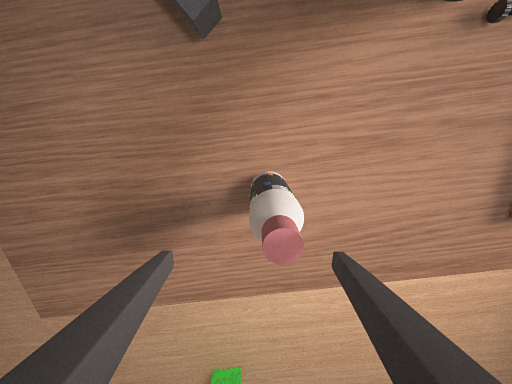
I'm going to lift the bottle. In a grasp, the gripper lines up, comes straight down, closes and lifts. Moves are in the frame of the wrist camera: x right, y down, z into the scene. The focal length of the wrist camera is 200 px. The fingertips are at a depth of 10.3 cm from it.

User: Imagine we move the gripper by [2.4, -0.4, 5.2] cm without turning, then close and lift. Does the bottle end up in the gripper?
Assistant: Yes

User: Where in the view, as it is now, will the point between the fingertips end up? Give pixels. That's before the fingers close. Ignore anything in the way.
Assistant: [284, 230]

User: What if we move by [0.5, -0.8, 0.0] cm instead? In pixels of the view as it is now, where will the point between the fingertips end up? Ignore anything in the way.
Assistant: [262, 242]

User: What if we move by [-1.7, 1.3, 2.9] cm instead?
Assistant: [227, 263]
